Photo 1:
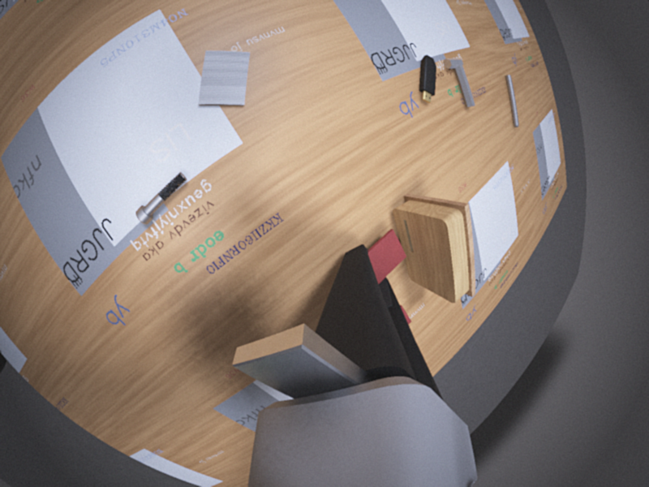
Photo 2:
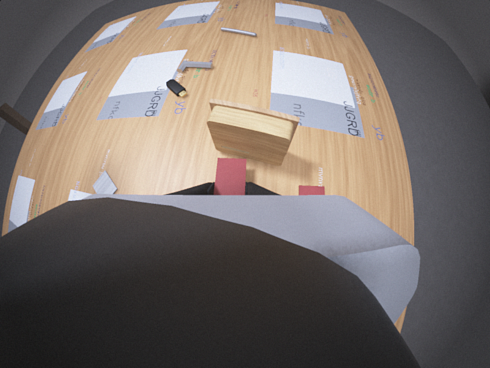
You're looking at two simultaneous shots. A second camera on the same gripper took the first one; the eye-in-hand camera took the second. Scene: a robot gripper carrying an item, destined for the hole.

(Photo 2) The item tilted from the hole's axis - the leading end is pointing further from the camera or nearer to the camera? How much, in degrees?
3 deg further

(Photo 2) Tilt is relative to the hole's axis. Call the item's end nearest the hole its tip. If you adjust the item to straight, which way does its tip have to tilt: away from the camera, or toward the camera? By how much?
Toward the camera, 3 degrees

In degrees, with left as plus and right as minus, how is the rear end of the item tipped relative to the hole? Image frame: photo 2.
-13°

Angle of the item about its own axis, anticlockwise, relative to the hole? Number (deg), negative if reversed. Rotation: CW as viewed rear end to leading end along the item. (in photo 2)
-1
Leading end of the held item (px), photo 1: [399, 242]
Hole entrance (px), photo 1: [408, 236]
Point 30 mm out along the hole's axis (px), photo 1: [373, 258]
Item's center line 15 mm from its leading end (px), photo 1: [383, 258]
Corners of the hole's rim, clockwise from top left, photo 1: [403, 219], [406, 220], [413, 252], [411, 251]
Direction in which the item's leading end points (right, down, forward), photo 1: [0.74, -0.65, 0.15]
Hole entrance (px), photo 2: [235, 149]
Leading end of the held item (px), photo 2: [232, 158]
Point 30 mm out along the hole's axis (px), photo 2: [224, 182]
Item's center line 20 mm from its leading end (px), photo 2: [230, 181]
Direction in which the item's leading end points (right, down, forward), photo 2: [0.05, -0.96, 0.29]
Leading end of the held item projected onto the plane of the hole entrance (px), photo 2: [235, 149]
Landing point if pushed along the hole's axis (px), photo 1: [408, 236]
